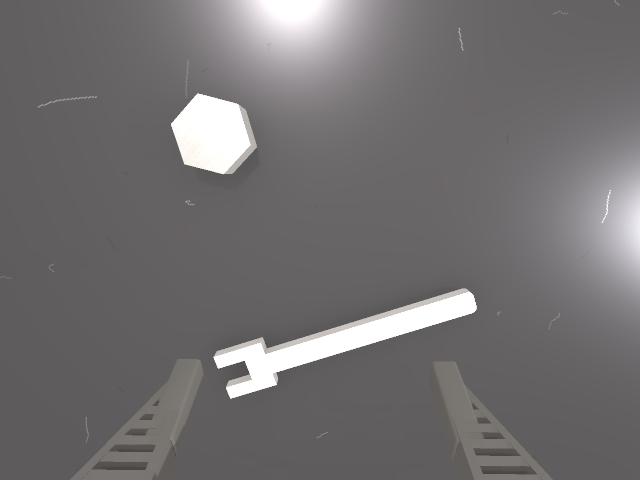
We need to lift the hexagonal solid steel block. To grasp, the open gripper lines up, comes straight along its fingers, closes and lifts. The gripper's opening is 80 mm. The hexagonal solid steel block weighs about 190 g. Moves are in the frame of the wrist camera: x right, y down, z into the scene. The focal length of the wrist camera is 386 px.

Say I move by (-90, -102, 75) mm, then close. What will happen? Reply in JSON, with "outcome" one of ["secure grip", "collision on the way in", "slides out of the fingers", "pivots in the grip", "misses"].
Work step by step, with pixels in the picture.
Open fingertips: (80, 135) and (226, 136)
Their height above the table: 13 mm
Way in: a finger hits the hexagonal solid steel block at (237, 149).
Answer: {"outcome": "collision on the way in"}
